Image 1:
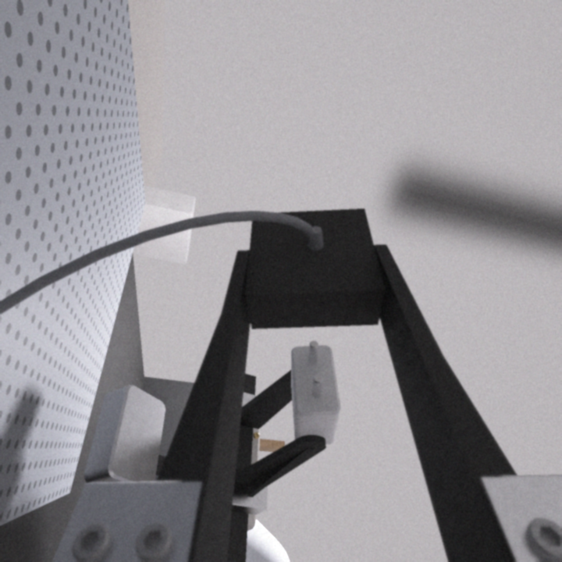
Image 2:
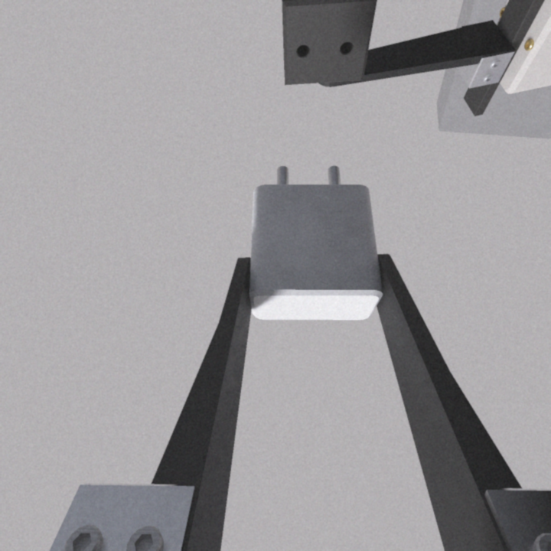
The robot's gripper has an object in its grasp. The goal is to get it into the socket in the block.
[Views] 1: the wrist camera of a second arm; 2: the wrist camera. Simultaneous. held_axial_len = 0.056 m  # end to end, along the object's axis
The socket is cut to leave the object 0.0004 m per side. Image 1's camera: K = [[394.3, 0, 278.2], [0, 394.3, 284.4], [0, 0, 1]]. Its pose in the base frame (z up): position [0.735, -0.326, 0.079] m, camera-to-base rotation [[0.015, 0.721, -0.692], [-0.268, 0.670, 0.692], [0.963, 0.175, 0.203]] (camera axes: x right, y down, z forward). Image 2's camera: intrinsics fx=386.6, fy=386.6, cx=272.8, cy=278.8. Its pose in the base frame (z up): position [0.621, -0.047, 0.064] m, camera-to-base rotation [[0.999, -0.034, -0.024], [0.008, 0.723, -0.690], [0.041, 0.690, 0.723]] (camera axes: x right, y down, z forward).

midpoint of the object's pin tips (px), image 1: x=315, y=360
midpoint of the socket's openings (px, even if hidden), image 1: x=315, y=283
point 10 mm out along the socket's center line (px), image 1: x=315, y=302
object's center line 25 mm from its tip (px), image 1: x=313, y=385
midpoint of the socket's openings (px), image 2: x=324, y=49
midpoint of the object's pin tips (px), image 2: x=308, y=168
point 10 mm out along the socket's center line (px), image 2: x=326, y=65
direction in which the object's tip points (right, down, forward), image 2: [0.01, -0.89, 0.45]
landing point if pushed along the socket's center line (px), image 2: x=299, y=54
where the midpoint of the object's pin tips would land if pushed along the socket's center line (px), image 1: x=317, y=261
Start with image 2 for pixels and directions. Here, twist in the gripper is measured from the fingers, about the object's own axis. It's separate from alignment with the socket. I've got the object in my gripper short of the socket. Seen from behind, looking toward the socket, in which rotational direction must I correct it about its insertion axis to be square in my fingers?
Counter-clockwise
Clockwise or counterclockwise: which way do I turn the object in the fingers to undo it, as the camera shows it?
counterclockwise
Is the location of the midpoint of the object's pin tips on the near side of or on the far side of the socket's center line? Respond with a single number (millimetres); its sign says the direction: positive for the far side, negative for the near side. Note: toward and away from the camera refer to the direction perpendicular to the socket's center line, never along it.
0.1
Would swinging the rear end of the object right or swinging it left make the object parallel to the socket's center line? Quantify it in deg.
1° right
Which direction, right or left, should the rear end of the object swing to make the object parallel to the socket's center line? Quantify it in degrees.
1° right
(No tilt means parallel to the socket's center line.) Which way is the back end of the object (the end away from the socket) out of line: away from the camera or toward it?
Toward it
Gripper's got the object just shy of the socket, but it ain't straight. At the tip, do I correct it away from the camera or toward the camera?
Toward
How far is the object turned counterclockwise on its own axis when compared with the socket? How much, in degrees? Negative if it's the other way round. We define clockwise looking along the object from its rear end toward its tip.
-2
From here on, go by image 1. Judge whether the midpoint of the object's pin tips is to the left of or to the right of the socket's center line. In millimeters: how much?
0.7 mm right
